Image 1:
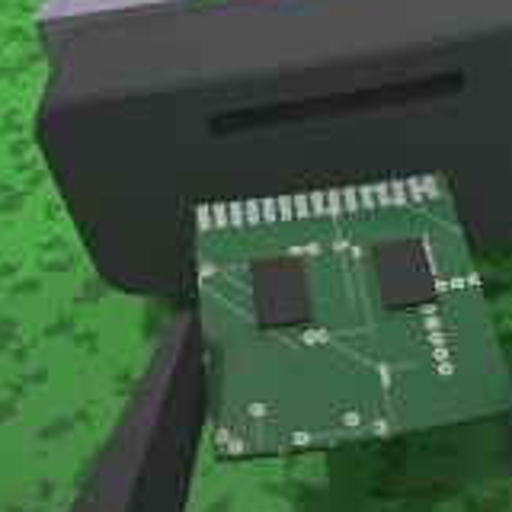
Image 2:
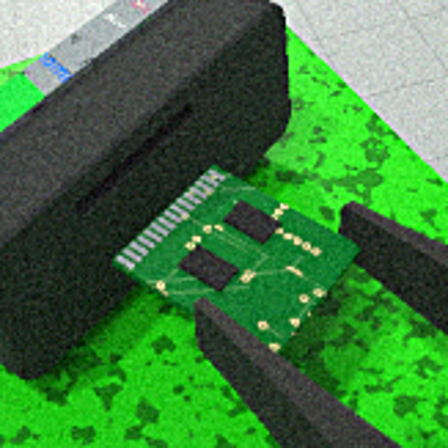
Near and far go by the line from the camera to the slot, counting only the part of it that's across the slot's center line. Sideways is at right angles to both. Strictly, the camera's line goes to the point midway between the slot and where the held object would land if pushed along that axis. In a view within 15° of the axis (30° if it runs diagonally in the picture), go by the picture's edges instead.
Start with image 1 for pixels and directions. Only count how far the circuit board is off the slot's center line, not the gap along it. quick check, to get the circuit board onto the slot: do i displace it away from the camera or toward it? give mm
toward the camera, 6 mm
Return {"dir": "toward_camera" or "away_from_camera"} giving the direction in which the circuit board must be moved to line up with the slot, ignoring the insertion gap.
{"dir": "toward_camera"}
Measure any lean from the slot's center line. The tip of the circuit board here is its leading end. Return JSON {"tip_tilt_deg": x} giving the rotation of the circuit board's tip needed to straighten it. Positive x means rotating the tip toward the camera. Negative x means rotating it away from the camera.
{"tip_tilt_deg": -9}
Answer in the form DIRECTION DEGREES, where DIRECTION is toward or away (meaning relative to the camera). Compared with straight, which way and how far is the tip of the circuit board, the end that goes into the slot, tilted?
toward 9
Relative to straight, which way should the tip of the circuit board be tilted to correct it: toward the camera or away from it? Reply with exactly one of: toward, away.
away
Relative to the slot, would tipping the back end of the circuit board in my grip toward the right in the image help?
No
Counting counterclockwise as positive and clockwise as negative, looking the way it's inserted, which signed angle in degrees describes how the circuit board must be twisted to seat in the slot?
5°
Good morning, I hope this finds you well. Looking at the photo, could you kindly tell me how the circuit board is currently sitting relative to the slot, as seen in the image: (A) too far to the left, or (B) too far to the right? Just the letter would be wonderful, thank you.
A
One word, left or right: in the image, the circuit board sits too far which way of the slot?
left
